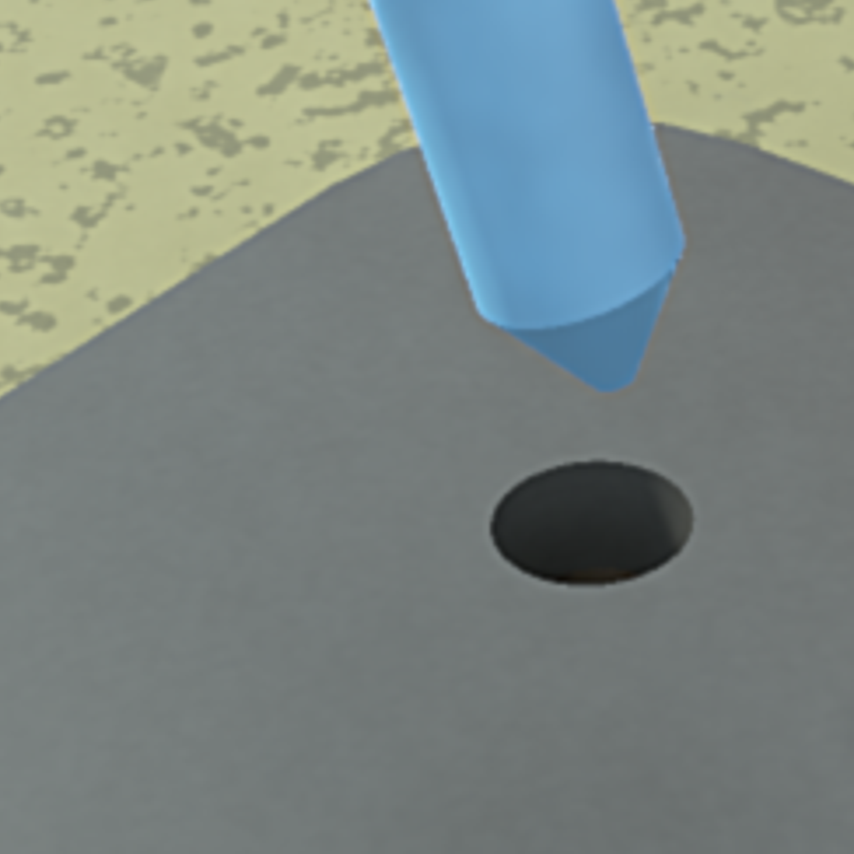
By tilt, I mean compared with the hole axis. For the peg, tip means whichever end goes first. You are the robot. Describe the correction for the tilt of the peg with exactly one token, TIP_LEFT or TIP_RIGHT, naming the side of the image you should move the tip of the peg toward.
TIP_LEFT
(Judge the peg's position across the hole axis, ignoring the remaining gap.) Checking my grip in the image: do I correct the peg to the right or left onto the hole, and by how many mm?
Left, 1.1 mm
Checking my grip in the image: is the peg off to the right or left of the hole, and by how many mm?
Right, 1.1 mm
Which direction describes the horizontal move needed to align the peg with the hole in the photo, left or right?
Left
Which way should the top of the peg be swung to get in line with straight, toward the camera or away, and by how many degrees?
Toward the camera, 6°
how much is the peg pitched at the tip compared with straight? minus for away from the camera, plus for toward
+6°
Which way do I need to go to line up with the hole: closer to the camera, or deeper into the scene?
Deeper into the scene.
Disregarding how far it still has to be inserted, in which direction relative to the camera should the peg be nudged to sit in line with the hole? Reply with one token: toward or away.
away
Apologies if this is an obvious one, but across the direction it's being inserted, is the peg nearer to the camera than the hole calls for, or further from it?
nearer
